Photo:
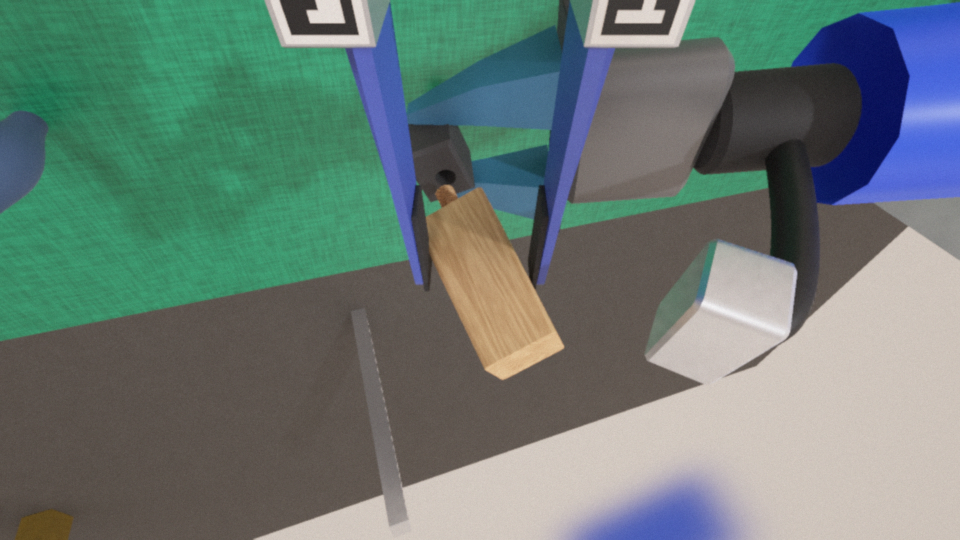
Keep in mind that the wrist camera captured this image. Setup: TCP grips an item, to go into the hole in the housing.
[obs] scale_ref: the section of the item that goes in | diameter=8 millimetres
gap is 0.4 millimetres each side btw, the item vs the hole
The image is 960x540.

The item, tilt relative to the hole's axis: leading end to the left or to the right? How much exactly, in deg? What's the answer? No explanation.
17° left
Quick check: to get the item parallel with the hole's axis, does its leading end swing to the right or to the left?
Right
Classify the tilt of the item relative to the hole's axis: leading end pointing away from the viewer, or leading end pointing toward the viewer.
Toward
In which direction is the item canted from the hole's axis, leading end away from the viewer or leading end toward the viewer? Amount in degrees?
4° toward
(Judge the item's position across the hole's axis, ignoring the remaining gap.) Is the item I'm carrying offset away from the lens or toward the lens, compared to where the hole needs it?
It's offset away from the lens.
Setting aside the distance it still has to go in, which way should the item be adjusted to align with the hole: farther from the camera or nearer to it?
Nearer
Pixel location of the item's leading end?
(444, 191)
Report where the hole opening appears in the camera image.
(445, 177)
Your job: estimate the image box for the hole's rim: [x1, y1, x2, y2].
[435, 169, 456, 185]
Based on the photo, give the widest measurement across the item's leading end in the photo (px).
18
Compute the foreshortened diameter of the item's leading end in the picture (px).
12
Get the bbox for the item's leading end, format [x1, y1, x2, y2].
[435, 184, 452, 198]
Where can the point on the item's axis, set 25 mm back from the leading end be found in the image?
(466, 236)
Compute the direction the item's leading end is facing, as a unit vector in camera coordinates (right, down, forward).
[-0.39, -0.79, 0.46]
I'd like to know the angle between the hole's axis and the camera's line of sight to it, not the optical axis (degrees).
42
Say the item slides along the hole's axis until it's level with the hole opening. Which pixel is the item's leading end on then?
(443, 180)
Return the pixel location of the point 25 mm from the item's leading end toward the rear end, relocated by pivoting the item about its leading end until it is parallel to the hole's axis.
(447, 237)
